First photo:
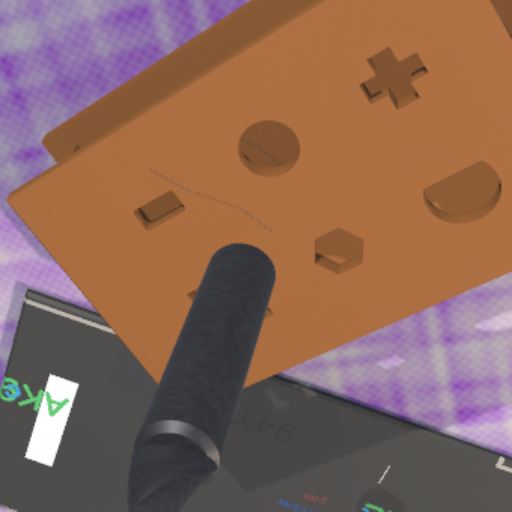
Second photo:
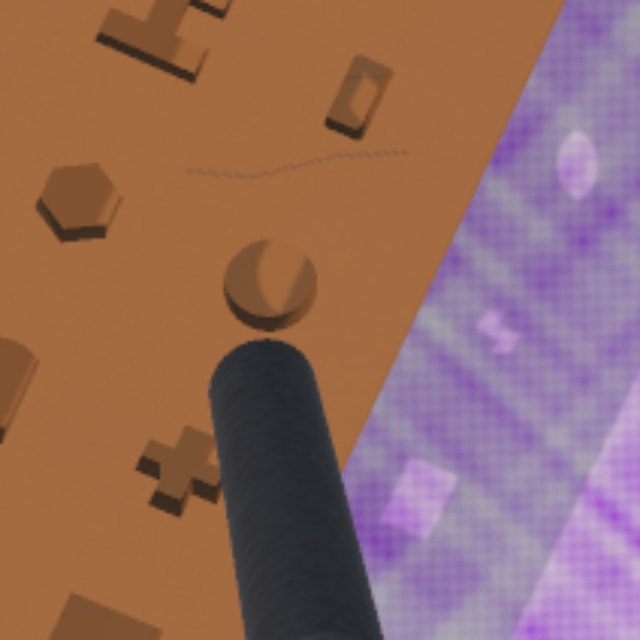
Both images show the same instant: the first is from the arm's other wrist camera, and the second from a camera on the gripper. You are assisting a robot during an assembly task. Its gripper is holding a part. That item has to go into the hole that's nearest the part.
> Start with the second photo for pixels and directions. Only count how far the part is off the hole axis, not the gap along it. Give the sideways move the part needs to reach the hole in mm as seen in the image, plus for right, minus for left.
+1.2 mm
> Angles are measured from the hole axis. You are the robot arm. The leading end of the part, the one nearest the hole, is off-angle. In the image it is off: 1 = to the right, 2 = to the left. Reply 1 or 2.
2
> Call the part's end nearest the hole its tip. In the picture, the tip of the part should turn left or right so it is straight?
right
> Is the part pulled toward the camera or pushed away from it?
pulled
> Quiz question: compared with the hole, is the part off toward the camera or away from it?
Toward it
